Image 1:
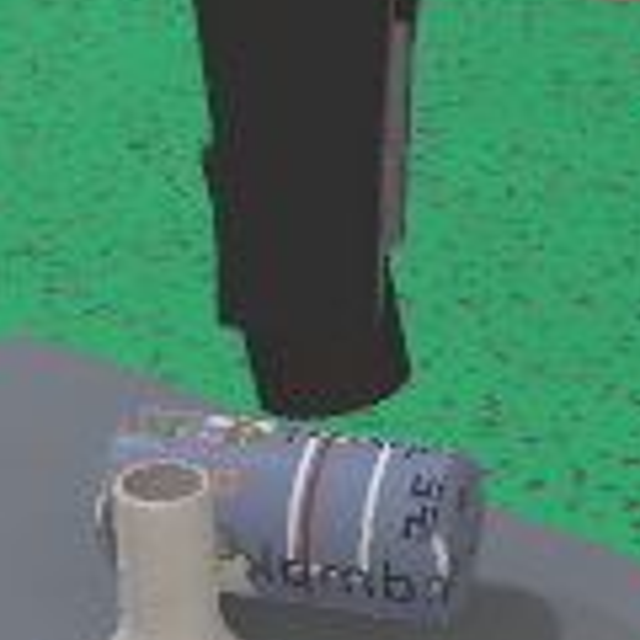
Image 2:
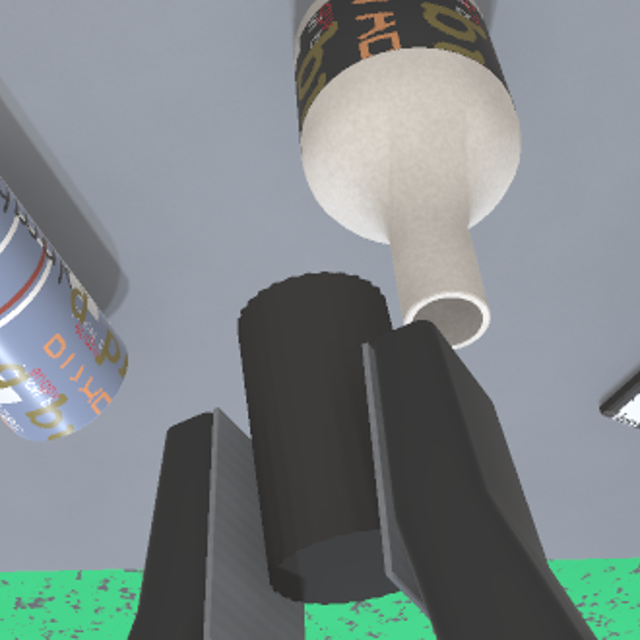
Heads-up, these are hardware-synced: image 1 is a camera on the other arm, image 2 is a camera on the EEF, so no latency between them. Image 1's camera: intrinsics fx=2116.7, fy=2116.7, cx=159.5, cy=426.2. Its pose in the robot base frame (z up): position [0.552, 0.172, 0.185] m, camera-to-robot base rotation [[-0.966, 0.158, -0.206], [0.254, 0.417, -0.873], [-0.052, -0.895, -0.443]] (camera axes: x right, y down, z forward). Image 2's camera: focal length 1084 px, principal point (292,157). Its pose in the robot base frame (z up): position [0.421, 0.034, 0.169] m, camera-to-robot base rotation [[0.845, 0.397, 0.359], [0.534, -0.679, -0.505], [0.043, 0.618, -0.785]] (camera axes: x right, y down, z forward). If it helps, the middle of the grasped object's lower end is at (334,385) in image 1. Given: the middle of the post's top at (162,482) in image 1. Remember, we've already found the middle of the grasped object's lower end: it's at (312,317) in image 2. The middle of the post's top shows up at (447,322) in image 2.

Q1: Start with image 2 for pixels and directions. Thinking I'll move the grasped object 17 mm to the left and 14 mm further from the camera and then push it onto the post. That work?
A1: No. That move goes the wrong way. Tilt the grasped object's tail end 4.2° to the left and 9.8° nearer to the camera, pivoting on its leading end. Move the grasped object 17 mm to the right and 14 mm further from the camera. Then push it straight on.
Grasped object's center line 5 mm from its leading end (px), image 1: (326,347)
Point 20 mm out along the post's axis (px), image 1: (153,328)
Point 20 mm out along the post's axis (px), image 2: (472,444)
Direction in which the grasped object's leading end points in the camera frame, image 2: [-0.14, -0.73, 0.67]
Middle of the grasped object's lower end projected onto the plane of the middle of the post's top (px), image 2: (308,268)
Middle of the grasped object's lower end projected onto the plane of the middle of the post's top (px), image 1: (335,449)
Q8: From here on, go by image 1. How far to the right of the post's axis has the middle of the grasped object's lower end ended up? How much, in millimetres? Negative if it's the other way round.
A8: 21
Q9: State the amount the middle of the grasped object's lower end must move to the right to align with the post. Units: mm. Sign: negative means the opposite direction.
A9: -21
